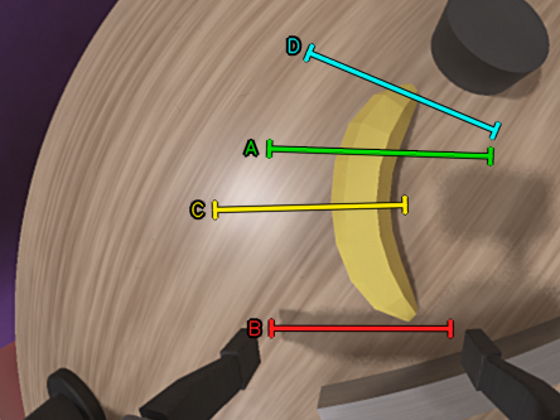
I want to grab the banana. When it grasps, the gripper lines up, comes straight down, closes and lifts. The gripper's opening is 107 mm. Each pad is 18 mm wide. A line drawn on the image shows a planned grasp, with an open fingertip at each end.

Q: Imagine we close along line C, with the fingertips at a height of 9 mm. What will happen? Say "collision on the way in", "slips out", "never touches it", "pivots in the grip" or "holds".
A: holds
